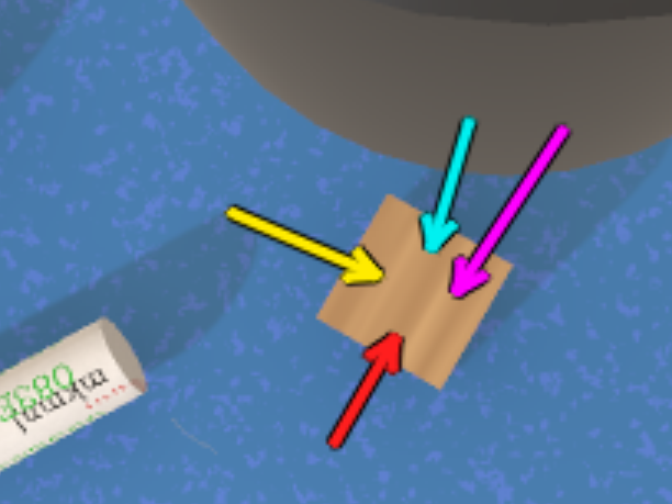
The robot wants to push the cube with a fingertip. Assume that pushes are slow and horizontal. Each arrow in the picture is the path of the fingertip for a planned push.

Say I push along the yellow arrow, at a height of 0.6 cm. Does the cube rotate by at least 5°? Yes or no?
No
